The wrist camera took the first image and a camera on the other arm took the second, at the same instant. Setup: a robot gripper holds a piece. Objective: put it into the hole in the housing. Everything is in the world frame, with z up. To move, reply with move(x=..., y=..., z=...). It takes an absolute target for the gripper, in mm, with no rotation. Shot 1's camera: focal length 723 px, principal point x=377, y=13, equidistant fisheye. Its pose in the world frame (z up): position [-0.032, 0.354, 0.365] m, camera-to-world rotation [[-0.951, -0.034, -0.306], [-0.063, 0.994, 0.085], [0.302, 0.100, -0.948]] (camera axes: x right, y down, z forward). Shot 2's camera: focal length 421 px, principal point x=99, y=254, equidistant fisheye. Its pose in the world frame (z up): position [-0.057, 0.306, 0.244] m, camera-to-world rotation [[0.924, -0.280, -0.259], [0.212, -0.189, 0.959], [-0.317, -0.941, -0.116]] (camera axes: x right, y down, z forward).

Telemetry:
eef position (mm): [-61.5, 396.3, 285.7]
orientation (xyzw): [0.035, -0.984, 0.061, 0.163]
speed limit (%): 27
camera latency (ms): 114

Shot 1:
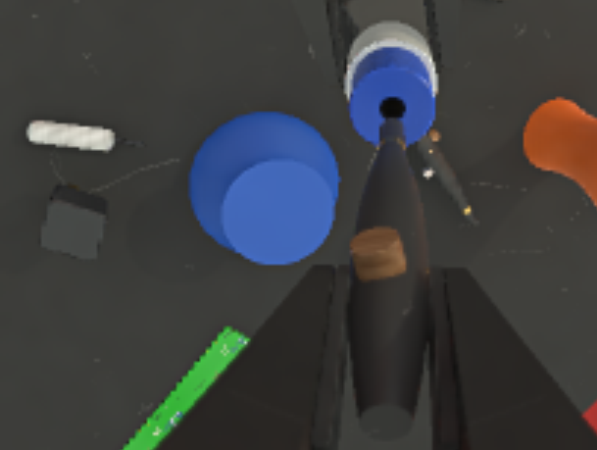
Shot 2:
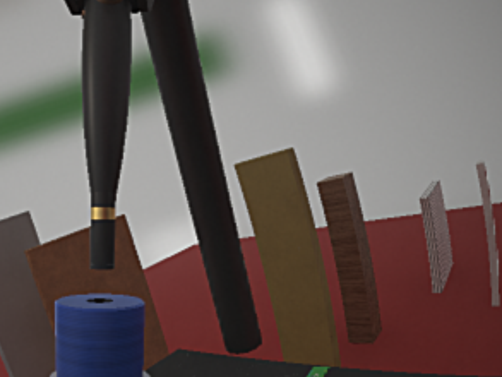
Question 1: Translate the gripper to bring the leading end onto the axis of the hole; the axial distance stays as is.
move(x=-61.4, y=394.2, z=286.0)
